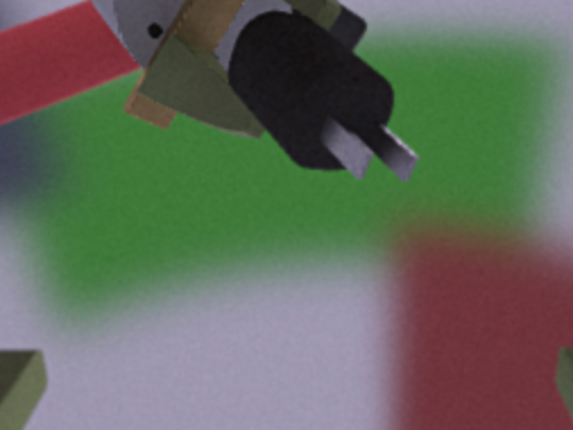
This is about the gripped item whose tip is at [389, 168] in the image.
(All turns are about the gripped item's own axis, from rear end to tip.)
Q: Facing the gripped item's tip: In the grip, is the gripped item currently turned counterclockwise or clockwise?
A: Counterclockwise

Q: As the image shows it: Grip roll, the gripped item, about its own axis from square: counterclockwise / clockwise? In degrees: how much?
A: Counterclockwise, 17°

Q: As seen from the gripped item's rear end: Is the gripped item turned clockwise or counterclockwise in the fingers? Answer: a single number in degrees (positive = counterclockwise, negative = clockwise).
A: -17
